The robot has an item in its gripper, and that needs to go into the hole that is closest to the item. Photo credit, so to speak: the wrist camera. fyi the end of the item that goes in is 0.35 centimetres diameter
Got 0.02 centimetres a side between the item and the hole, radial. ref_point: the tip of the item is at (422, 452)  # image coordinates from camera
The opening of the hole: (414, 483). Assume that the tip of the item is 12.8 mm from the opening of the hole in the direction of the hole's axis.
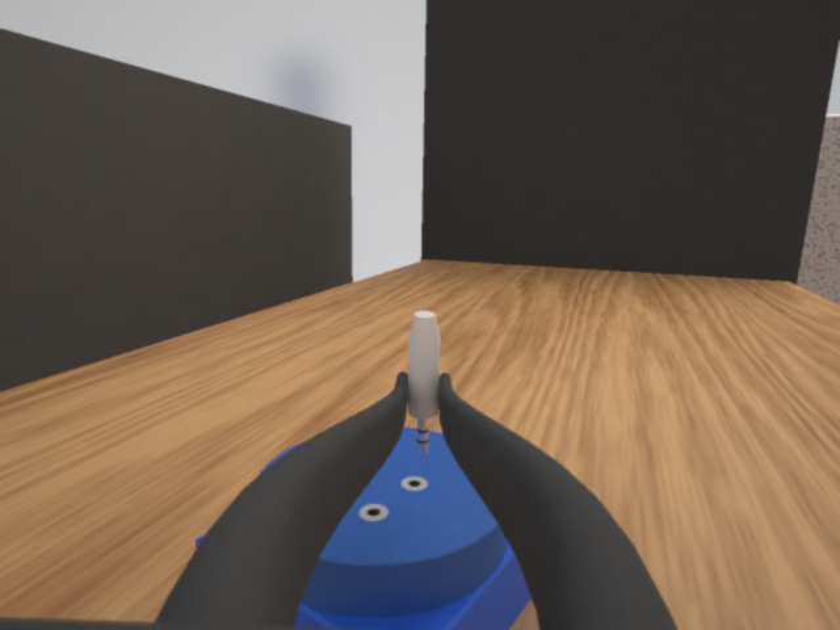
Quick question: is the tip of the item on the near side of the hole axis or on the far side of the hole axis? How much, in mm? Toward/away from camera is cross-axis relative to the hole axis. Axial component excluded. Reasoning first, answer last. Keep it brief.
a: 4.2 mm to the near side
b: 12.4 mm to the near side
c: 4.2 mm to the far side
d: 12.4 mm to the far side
Tip at (422, 452), hole at (414, 483)
Gap along the axis ≈ 12.8 mm
Pushed straight in, it lands at (421, 491)
Its miss has a component of 7.2 px to the near side
Scale that way ≈ 1.71 px/mm
Offset = 7.2 / 1.71 = 4.2 mm
Final answer: a
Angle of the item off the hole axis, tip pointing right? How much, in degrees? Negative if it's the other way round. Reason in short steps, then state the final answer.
Tip at (422, 452)
30 mm back along its center line: (423, 362)
If it were straight, that would be at (424, 358)
The difference has a component of 0.6 px left
At about 3.46 px/mm, that's 0.6 / 3.46 = 0.2 mm
Its upper end leans asin(0.2 / 30) = 0° that way
Final answer: 0
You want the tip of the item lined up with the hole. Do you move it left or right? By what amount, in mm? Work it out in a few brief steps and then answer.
Tip at (422, 452), hole at (414, 483)
Gap along the axis ≈ 12.8 mm
Pushed straight in, it lands at (421, 491)
Its miss has a component of 7.3 px right
Scale that way ≈ 3.2 px/mm
Offset = 7.3 / 3.2 = 2.3 mm
Final answer: left, 2.3 mm
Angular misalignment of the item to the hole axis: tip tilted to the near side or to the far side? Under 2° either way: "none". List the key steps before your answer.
If it were straight, the item would be seen about 63° from end-on
It's seen about 57° from end-on
Its upper end leans 63 - 57 = 6° to the near side, so its tip points to the far side
Final answer: far side
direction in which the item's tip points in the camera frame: [-0.01, 0.95, 0.32]
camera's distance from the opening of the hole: 17.7 cm
